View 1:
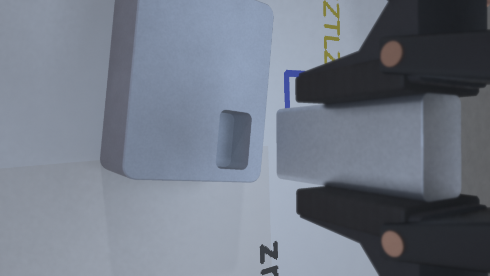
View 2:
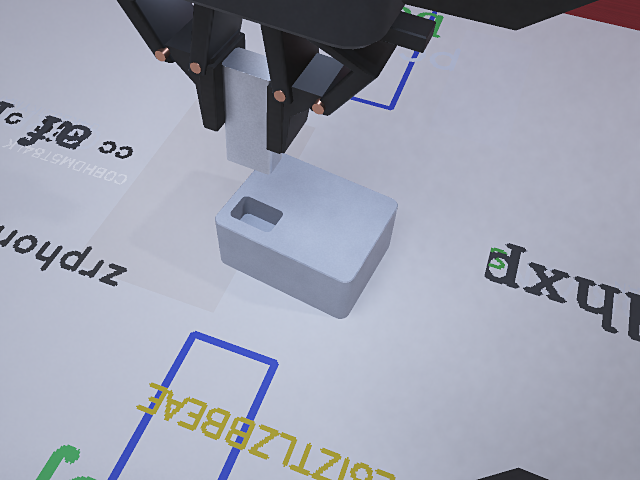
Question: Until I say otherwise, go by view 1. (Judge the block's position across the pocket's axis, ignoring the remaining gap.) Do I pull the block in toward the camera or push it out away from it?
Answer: Push it out away from the camera, 1.2 mm.
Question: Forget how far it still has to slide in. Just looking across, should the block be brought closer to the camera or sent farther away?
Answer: farther away
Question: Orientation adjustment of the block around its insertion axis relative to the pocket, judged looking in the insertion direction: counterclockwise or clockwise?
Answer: clockwise
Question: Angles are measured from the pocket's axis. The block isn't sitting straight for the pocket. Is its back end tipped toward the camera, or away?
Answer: Toward
